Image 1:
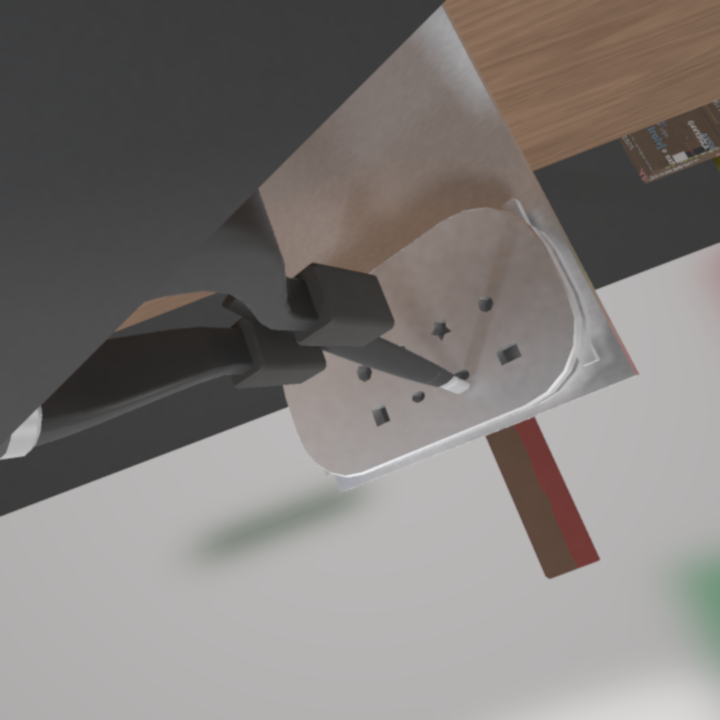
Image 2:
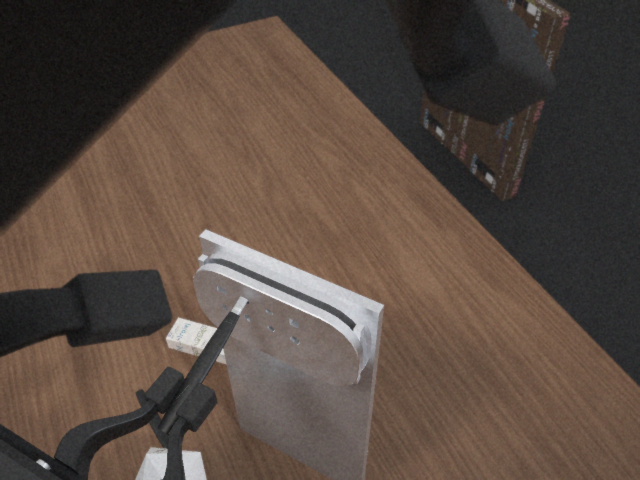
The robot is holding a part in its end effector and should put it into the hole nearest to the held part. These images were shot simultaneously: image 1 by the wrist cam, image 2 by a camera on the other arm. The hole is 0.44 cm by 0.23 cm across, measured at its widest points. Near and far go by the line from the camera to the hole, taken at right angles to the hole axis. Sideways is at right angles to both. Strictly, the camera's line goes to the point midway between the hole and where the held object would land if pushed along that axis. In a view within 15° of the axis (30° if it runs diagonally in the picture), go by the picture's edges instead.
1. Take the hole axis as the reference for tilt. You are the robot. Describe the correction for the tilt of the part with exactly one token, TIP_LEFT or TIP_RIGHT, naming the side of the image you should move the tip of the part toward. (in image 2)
TIP_RIGHT
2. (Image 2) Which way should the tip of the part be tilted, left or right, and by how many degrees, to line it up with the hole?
Right, 7 degrees
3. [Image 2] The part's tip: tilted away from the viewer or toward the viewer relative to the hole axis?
toward
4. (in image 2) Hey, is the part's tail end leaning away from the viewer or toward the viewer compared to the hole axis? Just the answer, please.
away
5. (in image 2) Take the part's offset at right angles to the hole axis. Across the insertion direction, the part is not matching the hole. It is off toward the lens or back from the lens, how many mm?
Toward the lens, 2.4 mm.
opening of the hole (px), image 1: [460, 376]
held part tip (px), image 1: [462, 387]
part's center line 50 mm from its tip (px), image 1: [289, 319]
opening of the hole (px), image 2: [244, 300]
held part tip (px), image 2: [244, 298]
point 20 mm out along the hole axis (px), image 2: [216, 335]
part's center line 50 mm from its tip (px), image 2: [177, 406]
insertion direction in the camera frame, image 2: [0.49, -0.63, 0.60]
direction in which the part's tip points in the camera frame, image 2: [0.47, -0.80, 0.37]
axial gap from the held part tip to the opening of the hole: 0.6 mm
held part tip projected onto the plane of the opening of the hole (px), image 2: [245, 297]
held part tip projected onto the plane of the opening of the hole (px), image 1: [463, 387]
